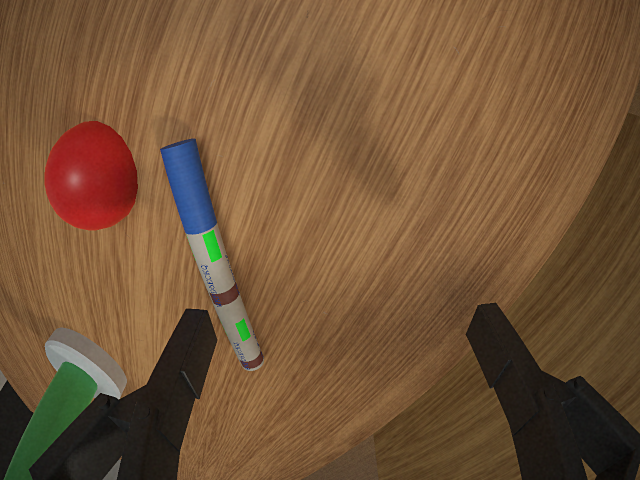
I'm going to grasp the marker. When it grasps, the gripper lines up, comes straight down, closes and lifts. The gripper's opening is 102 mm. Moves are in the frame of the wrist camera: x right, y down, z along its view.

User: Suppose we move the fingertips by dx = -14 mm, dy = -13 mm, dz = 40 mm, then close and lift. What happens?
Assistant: A finger hits the marker on the way in.

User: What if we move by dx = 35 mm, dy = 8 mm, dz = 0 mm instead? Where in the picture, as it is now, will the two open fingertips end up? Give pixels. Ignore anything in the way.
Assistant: (303, 350) and (531, 330)

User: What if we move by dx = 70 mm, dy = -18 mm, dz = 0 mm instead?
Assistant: (398, 281) and (583, 269)

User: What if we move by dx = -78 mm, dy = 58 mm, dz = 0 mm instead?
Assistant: (94, 413) and (280, 448)

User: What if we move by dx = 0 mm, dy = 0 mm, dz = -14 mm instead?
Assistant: (199, 336) and (488, 329)
